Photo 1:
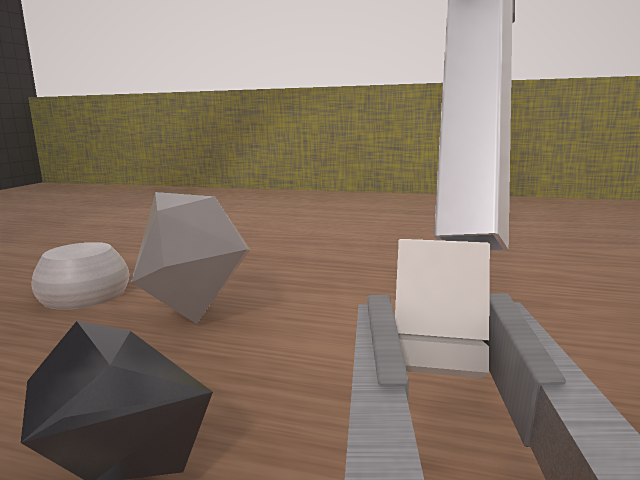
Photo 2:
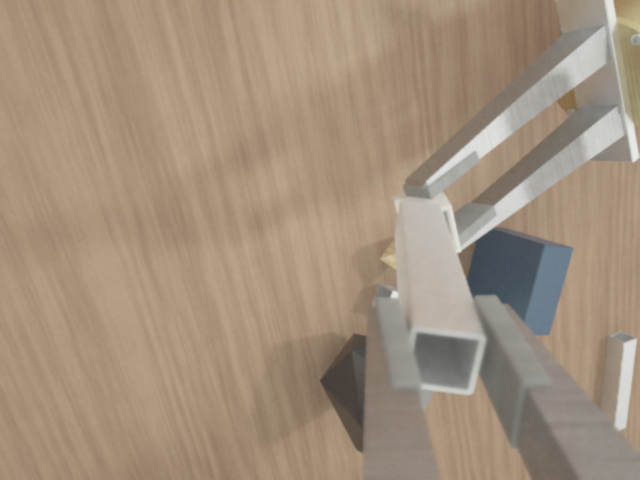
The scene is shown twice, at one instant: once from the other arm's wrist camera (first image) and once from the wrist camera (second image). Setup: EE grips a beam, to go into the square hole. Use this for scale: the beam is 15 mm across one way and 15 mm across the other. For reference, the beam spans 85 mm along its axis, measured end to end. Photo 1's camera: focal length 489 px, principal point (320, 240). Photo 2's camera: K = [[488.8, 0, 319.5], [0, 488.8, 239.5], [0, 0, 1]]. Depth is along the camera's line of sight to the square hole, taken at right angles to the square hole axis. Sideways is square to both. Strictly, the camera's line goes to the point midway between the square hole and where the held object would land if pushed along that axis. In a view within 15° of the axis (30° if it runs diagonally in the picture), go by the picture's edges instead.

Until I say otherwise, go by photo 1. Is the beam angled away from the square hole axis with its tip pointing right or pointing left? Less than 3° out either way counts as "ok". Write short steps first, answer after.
Tip at (471, 243)
50 mm back along its center line: (478, 68)
If it were straight, that would be at (474, 61)
The difference has a component of 3.9 px right
At about 3.88 px/mm, that's 3.9 / 3.88 = 1.0 mm
Its tail end leans asin(1.0 / 50) = 1° that way, so its tip points left
Answer: ok
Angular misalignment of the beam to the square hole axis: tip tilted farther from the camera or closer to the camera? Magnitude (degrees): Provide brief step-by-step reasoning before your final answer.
Tip at (471, 243)
50 mm back along its center line: (478, 68)
If it were straight, that would be at (474, 61)
The difference has a component of 6.6 px farther from the camera
At about 2.09 px/mm, that's 6.6 / 2.09 = 3.2 mm
Its tail end leans asin(3.2 / 50) = 4° that way, so its tip points closer to the camera
Answer: 4° closer
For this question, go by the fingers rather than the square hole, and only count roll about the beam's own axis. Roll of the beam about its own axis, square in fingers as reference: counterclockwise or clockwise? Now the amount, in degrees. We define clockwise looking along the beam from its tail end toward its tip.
6° clockwise
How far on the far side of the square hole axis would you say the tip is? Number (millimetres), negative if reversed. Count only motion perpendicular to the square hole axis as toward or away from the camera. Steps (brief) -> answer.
Photo 1: tip at (471, 243), square hole at (440, 249)
Photo 2: tip at (417, 221), square hole at (430, 235)
Let g be the gap along the axis, d the offset away from photo 1's camera, and s the offset to the right in photo 1
s ≈ 7.4 mm
In photo 1 it looks 1.7 mm out along the axis: 0.98 g - 0.21 d + 0.01 s = 1.7
In photo 2 it looks -2.5 mm across the axis (right is positive): -0.97 d + 0.24 s = -2.5
Solving: g = 2.6 mm, d = 4.4 mm
Answer: 4.4
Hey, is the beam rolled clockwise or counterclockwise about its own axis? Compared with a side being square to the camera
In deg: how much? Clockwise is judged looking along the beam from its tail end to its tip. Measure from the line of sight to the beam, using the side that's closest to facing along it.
14° clockwise
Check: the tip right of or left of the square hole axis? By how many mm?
7.4 mm right
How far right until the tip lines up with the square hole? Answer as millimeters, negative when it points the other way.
-7.4
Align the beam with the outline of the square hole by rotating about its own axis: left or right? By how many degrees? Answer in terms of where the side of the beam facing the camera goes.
21° right
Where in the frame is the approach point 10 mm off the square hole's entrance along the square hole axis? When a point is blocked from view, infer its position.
(441, 209)
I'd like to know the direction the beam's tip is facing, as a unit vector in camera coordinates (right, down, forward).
[-0.12, 0.96, -0.27]
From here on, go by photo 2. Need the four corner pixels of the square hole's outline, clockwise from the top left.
(405, 222), (446, 211), (454, 248), (414, 258)
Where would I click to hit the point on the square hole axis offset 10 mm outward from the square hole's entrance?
(434, 245)
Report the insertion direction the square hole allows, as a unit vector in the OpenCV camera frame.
[0.06, -0.38, 0.92]
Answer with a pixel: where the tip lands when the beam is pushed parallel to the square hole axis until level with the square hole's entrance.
(416, 219)
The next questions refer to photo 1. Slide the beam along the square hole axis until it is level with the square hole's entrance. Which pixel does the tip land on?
(471, 253)
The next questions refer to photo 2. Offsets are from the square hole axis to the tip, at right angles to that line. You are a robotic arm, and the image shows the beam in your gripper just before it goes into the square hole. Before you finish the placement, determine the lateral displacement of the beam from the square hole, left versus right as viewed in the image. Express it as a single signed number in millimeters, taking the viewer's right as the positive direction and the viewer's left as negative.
-2.6 mm
